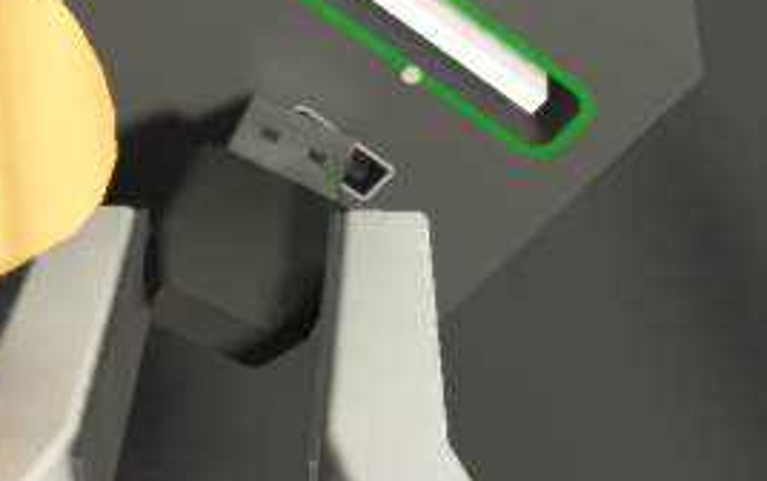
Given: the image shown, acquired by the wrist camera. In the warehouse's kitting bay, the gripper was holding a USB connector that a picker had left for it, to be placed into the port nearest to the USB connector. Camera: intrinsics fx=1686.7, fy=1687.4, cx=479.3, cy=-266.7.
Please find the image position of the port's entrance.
(332, 153)
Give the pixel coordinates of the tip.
(298, 131)
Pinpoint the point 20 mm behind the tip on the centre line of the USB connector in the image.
(246, 248)
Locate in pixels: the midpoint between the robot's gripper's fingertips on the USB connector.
(241, 258)
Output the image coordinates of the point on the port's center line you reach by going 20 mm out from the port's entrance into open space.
(308, 281)
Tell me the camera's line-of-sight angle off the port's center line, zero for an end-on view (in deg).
37
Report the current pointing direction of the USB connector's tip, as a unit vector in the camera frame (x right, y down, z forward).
[0.15, -0.34, 0.93]
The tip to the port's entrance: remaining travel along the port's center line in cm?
0.1 cm
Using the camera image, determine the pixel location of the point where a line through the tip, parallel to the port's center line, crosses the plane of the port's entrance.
(300, 126)
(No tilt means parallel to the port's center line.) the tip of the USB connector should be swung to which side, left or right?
left
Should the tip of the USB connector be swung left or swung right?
It should be swung left.
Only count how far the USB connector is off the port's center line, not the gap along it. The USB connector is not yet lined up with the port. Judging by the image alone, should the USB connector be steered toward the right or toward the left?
Toward the right
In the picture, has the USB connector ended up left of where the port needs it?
Yes
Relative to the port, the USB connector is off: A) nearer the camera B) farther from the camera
A
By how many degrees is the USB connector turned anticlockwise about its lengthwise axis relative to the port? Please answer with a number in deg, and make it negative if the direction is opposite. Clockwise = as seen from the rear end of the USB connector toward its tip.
16
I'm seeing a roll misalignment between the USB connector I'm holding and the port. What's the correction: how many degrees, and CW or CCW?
16° CW
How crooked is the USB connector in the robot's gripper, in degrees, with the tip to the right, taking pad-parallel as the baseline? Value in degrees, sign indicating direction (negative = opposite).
9
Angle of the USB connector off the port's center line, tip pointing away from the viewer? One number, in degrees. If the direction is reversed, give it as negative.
2
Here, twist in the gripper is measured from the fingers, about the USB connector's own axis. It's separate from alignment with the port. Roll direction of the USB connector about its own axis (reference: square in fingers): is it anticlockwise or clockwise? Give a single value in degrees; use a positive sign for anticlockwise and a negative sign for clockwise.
-23
